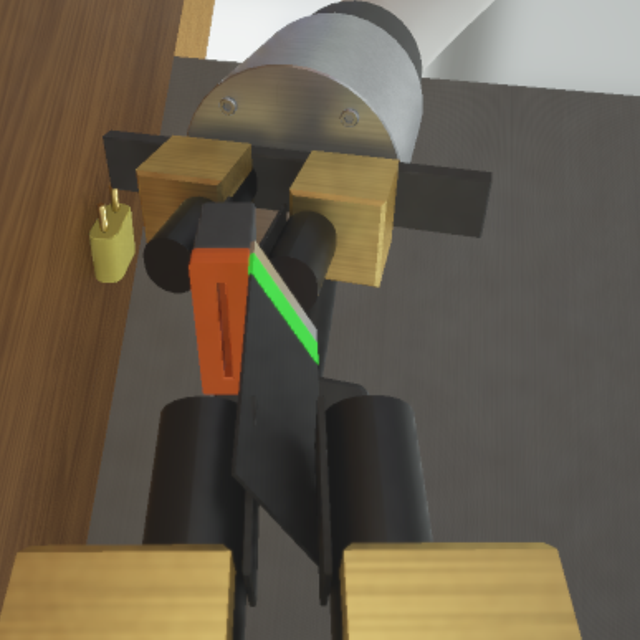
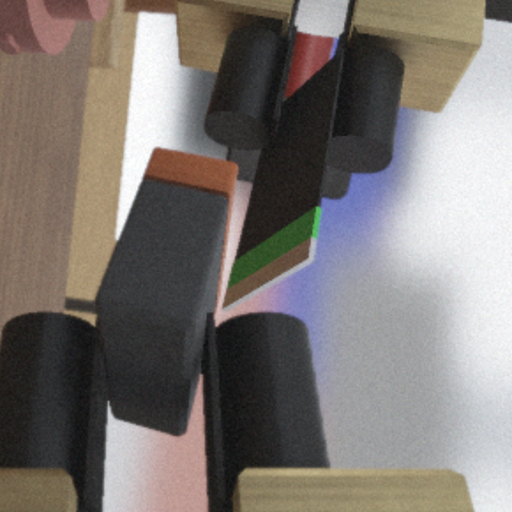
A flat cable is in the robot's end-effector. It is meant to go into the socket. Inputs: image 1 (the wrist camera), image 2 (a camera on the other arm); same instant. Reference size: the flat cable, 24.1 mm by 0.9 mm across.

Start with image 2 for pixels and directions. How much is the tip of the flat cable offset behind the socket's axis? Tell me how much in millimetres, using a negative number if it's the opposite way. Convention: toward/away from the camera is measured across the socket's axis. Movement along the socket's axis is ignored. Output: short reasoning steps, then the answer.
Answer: Tip at (263, 287), socket at (190, 231)
Gap along the axis ≈ 0.7 mm
Pushed straight in, it lands at (262, 291)
Its miss has a component of 39.5 px away from the viewer
Scale that way ≈ 3.53 px/mm
Offset = 39.5 / 3.53 = 11.2 mm
Answer: 11.2

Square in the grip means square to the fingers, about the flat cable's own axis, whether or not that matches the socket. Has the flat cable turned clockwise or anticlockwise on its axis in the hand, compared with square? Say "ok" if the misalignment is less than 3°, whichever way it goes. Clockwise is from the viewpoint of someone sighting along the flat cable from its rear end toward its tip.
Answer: anticlockwise

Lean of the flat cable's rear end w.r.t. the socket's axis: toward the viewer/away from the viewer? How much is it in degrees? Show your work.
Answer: Tip at (263, 287)
30 mm back along its center line: (290, 152)
If it were straight, that would be at (290, 152)
The difference has a component of 0.0 px toward the viewer
At about 3.63 px/mm, that's 0.0 / 3.63 = 0.0 mm
Its rear end leans asin(0.0 / 30) = 0° that way
Answer: 0°

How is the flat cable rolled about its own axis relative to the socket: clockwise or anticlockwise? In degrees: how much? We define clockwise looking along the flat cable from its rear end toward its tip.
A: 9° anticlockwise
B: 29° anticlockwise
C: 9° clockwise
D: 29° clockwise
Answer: B
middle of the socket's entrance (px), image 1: (224, 333)
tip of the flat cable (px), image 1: (285, 287)
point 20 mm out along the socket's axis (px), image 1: (215, 409)
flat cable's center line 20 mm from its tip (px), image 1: (284, 361)
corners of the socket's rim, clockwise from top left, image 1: (216, 284), (225, 283), (232, 378), (224, 378)
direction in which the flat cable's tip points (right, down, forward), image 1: [0.00, -0.54, 0.84]
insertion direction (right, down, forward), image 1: [0.00, -0.54, 0.84]
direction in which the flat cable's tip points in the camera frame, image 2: [-0.27, 0.73, -0.63]
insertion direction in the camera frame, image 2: [-0.27, 0.73, -0.63]
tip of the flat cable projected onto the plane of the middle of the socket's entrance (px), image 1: (285, 285)
